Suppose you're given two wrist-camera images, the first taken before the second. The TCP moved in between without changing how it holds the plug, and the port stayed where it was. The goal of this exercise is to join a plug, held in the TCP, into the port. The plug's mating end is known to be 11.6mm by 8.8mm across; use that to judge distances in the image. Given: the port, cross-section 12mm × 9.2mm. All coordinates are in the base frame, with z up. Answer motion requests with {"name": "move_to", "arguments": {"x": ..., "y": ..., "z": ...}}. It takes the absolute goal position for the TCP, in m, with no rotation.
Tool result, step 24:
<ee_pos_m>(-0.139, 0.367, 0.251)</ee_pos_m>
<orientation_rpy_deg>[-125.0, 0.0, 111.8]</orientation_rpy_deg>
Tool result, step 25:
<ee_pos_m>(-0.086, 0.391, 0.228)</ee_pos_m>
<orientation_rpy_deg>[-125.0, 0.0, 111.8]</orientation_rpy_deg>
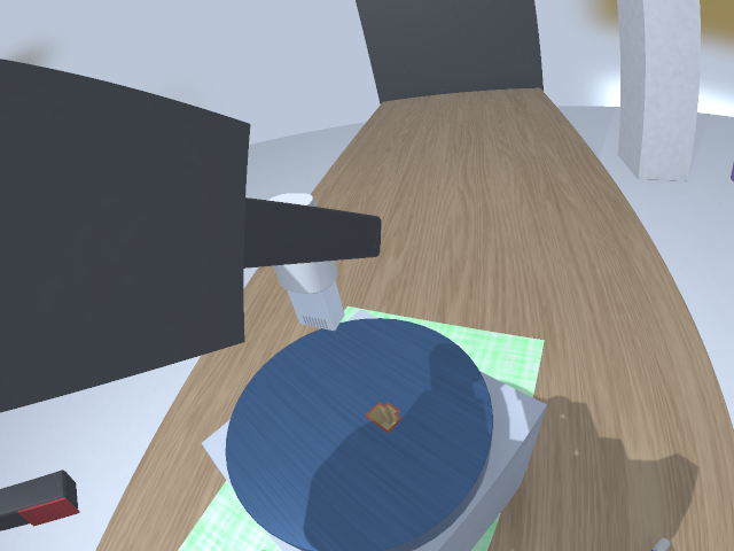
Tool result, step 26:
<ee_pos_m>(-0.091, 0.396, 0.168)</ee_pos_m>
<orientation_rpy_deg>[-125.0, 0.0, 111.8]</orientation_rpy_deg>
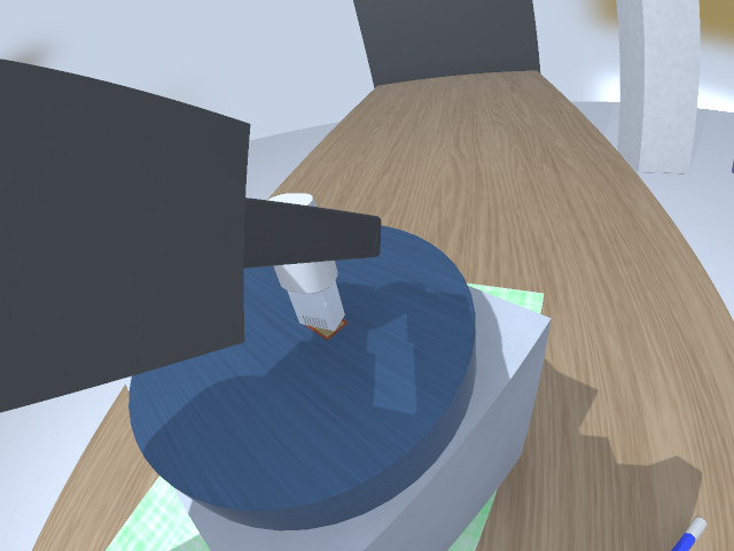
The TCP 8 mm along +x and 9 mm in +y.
{"name": "move_to", "arguments": {"x": -0.083, "y": 0.405, "z": 0.168}}

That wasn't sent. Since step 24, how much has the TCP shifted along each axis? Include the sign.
(0.048, 0.029, -0.083)

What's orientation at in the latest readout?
[-125.0, 0.0, 111.8]
